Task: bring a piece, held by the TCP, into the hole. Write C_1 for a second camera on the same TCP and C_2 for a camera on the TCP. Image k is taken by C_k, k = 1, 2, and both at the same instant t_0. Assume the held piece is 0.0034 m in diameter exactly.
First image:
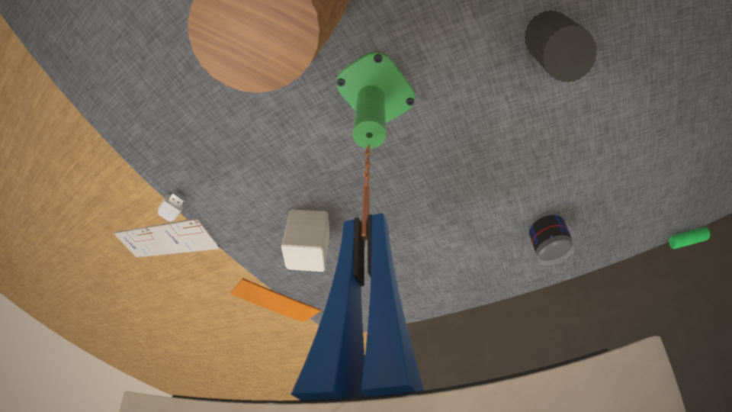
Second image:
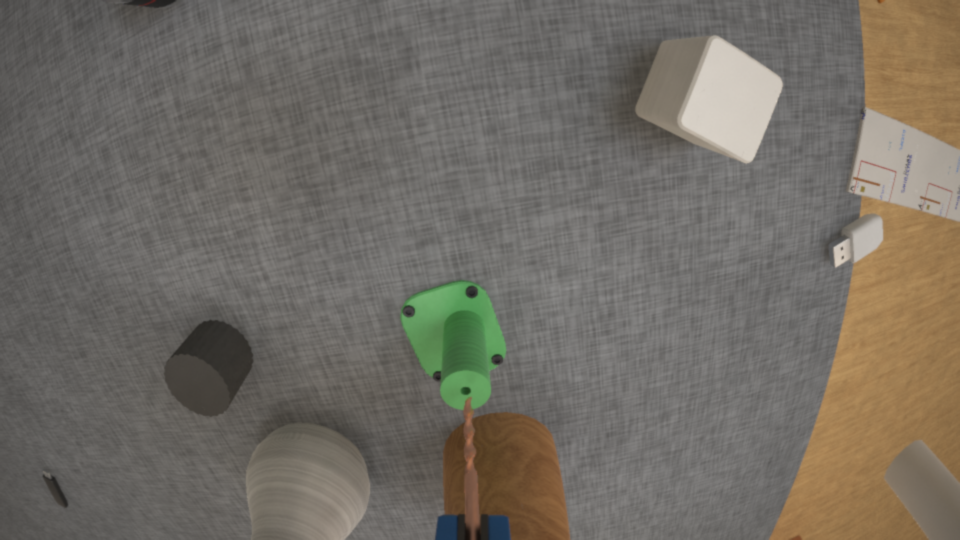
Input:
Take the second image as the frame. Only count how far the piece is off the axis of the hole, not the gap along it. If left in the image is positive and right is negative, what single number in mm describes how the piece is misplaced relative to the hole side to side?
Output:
-0.8 mm
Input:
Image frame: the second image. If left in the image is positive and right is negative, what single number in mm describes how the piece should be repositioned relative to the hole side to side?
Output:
+0.8 mm
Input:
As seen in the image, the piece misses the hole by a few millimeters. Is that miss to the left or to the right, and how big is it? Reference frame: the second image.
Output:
To the right, 0.8 mm
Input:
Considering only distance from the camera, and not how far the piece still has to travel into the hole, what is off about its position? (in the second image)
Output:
It is too close to the camera
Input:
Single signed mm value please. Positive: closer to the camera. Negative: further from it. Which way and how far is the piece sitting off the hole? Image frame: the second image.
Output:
2.1
